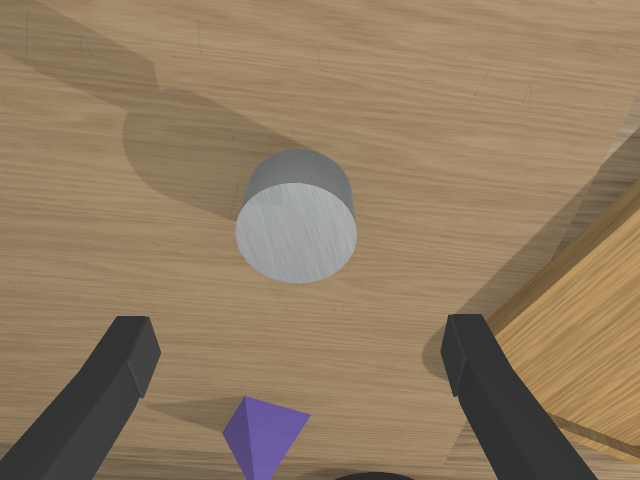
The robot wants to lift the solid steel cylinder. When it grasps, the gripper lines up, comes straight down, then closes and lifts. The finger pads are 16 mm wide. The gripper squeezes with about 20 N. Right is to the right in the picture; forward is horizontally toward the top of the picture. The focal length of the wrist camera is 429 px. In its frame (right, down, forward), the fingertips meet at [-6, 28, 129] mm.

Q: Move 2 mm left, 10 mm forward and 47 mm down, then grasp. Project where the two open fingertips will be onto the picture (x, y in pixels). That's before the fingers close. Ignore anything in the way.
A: [182, 223] and [412, 221]

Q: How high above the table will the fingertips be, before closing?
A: 20 mm

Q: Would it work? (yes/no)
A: yes

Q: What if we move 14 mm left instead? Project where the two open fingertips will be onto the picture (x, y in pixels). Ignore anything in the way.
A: [110, 334] and [398, 333]

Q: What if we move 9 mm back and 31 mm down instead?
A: [187, 289] and [420, 287]

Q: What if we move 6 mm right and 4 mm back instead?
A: [177, 345] and [460, 343]

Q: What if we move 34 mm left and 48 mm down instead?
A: [108, 242] and [328, 241]
